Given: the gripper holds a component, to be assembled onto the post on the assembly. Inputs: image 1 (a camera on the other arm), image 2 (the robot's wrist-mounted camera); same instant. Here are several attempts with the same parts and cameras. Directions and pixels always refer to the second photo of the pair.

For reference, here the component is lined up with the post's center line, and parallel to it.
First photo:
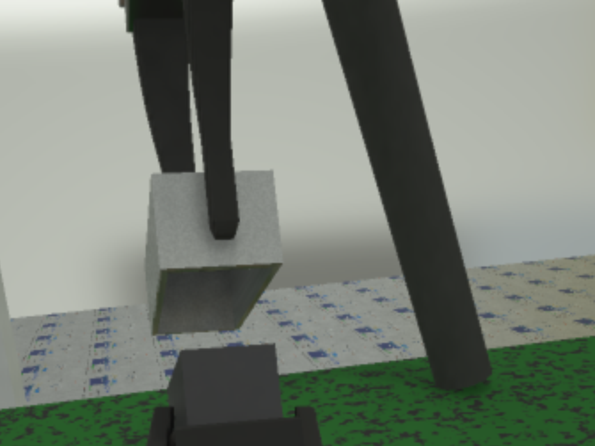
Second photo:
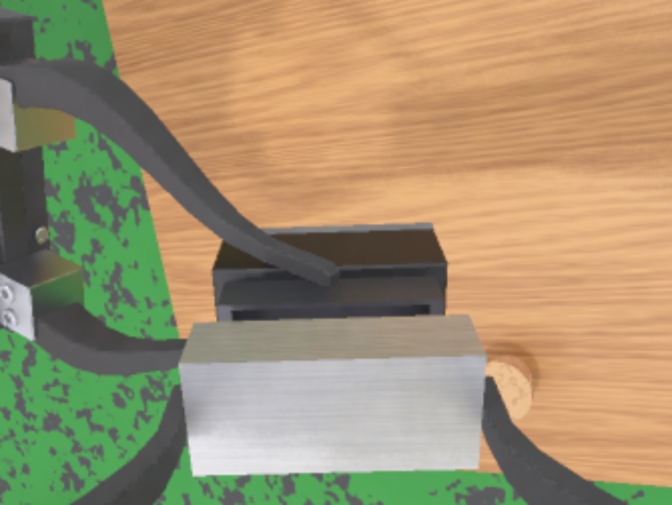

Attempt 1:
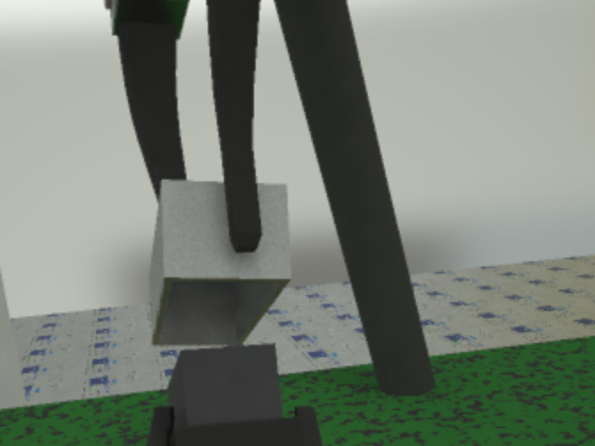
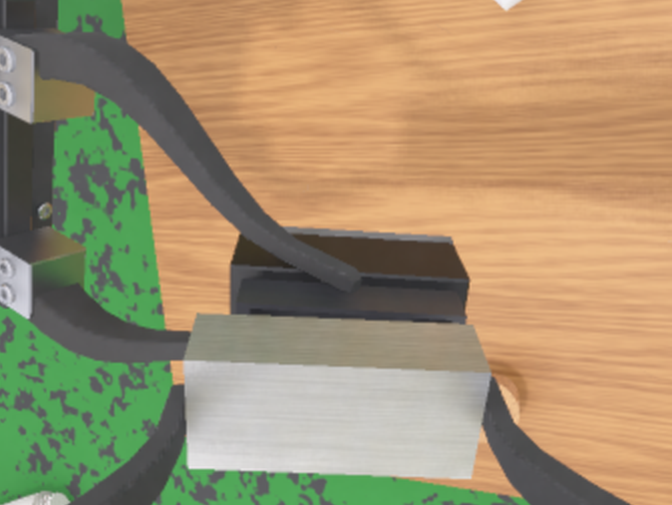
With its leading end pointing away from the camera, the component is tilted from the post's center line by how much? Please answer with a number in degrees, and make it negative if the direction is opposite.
-3.8
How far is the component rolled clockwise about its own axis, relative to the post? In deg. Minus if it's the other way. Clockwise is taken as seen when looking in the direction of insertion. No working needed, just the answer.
-0.8
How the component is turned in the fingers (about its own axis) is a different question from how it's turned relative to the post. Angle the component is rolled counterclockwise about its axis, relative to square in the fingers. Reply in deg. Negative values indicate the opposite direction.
-4.8
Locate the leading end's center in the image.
(331, 370)
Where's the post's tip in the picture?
(348, 349)
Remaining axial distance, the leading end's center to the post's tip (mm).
10 mm

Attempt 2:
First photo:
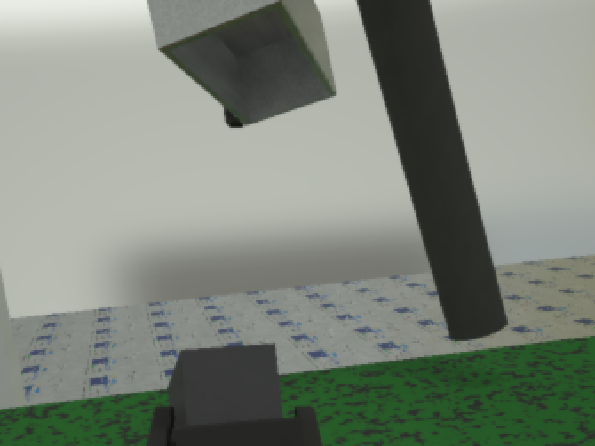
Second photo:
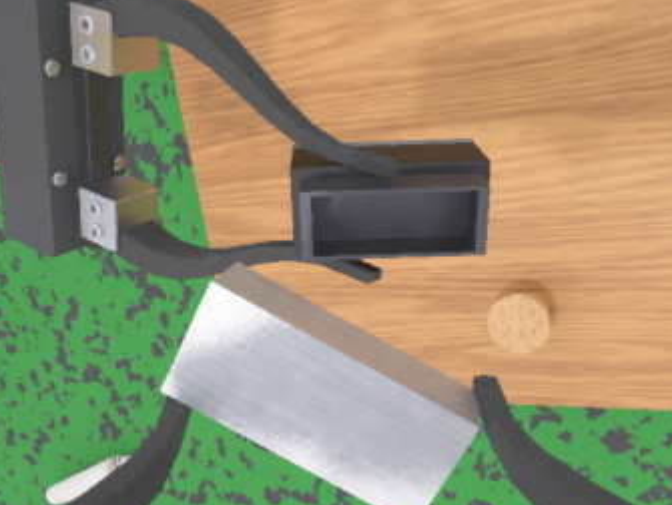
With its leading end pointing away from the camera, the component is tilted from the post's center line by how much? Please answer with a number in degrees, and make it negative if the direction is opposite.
9.0
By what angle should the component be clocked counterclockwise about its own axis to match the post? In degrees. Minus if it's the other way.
28.4
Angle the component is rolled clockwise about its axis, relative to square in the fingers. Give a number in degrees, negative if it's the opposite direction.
29.0
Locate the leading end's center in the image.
(330, 375)
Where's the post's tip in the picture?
(394, 224)
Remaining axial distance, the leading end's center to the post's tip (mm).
56 mm

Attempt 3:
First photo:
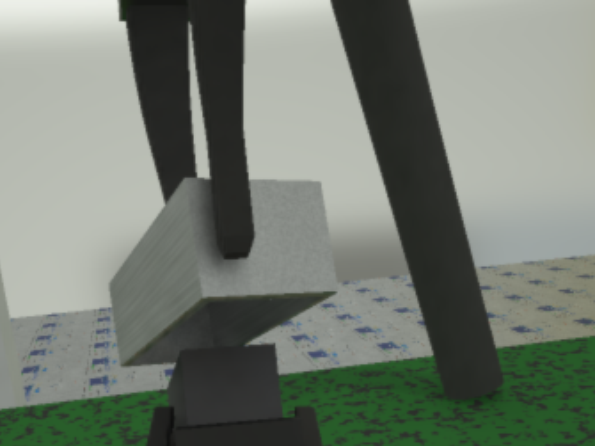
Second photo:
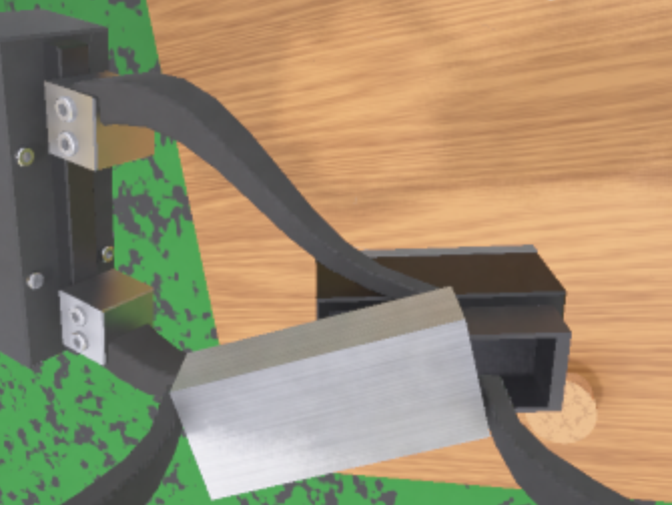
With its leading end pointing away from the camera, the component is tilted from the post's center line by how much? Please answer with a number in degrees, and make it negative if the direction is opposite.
3.1
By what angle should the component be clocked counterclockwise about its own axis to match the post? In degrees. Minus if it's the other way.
-13.7
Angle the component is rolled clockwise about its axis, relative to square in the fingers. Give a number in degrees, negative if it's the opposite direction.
-13.7
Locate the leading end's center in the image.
(331, 372)
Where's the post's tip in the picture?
(448, 376)
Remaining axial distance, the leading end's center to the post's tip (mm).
2 mm
